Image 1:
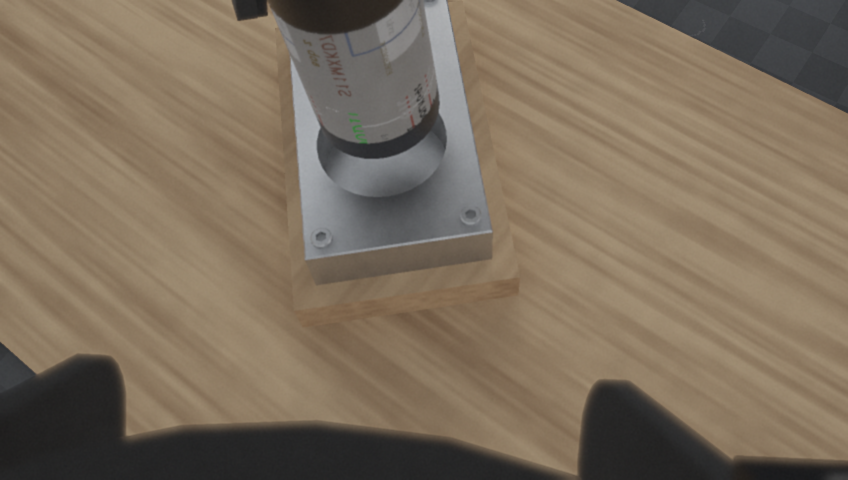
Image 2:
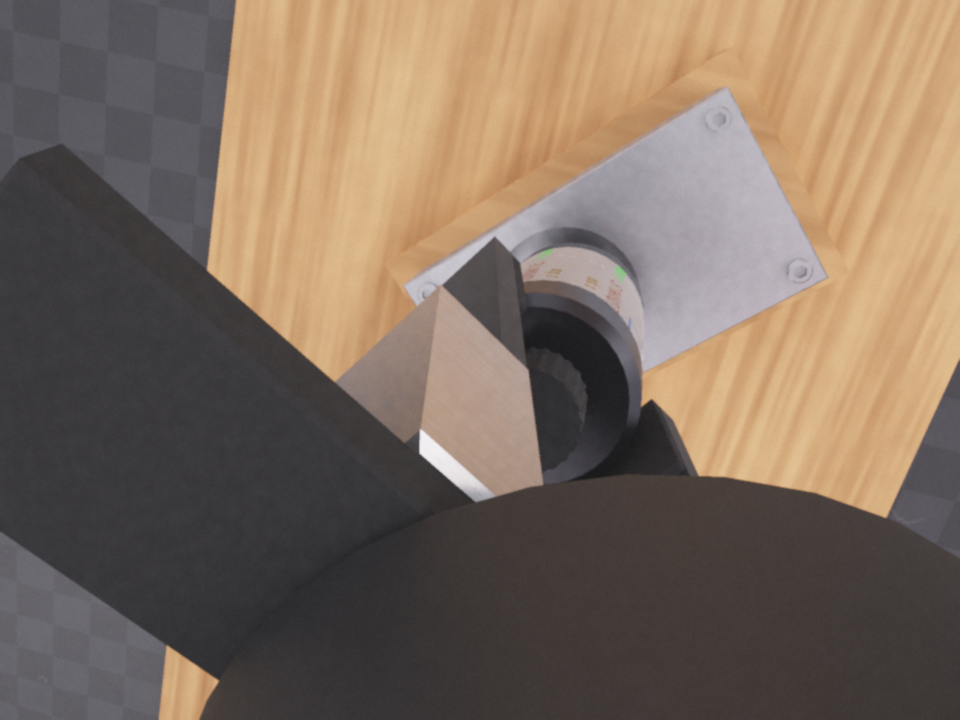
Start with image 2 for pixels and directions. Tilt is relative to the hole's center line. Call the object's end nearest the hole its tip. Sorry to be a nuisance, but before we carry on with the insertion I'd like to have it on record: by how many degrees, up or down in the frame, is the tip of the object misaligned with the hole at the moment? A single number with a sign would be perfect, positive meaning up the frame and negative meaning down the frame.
-2°
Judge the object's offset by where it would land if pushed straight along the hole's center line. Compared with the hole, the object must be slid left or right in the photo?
Left
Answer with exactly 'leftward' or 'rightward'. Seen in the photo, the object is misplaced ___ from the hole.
rightward
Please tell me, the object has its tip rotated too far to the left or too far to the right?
Too far to the right.
